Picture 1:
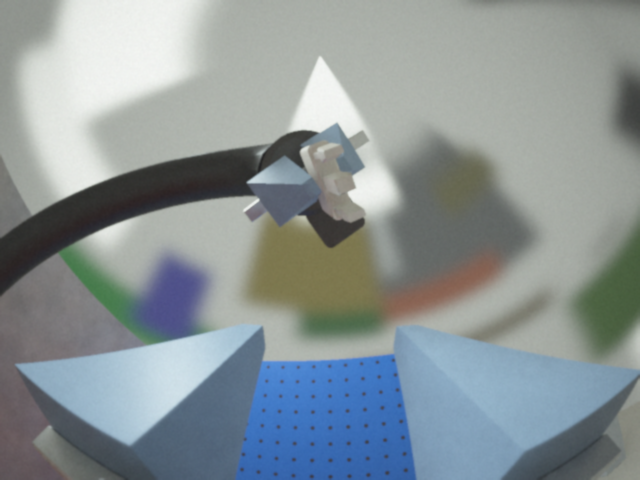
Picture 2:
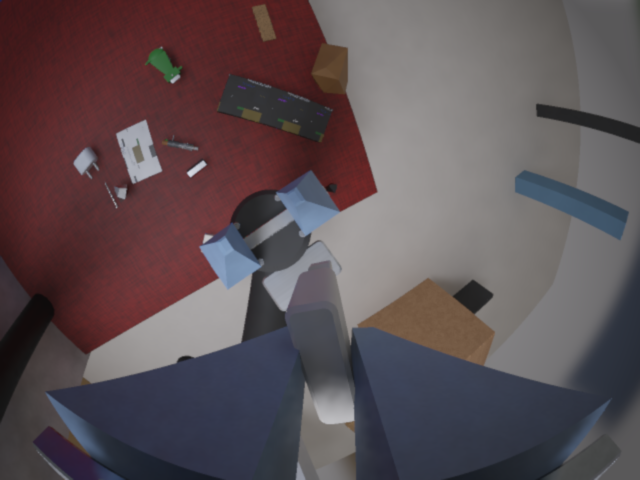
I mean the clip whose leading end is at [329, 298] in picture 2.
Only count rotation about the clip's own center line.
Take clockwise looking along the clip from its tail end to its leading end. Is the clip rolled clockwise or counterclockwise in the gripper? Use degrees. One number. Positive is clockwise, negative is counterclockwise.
-12
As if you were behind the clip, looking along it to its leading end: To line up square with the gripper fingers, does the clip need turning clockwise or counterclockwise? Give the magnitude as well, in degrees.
12° clockwise
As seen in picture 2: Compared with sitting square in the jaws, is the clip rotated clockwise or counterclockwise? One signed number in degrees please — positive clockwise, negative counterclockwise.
-12
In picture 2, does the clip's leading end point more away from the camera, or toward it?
away
